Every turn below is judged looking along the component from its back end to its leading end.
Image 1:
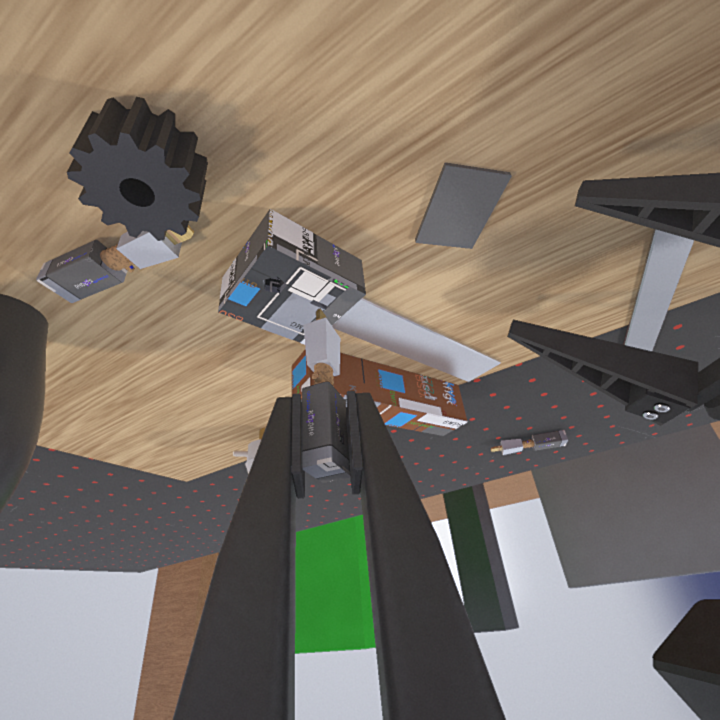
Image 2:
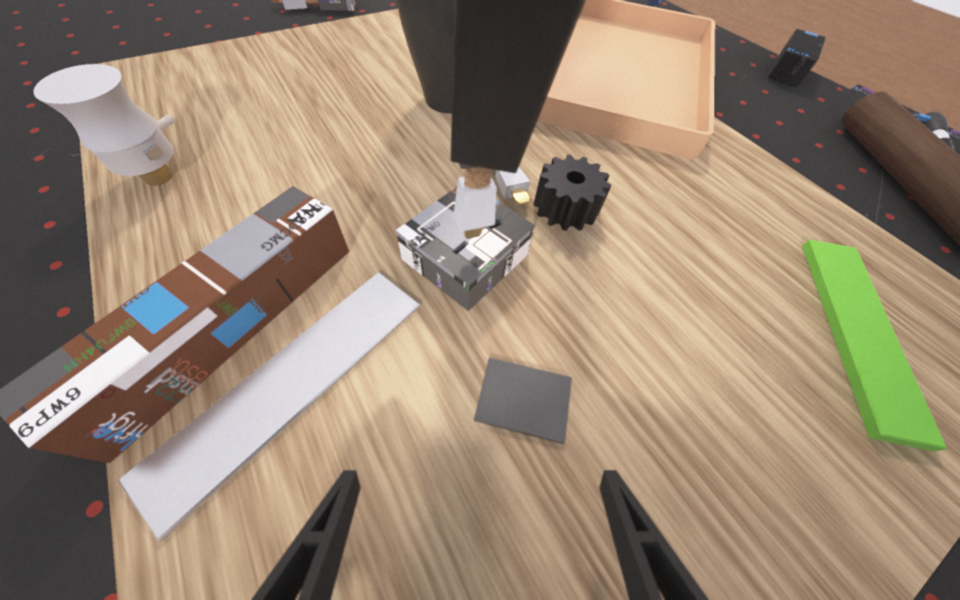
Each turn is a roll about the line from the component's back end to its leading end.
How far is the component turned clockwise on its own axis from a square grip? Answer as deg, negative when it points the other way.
-24

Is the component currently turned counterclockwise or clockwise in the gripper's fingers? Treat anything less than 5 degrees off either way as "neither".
counterclockwise
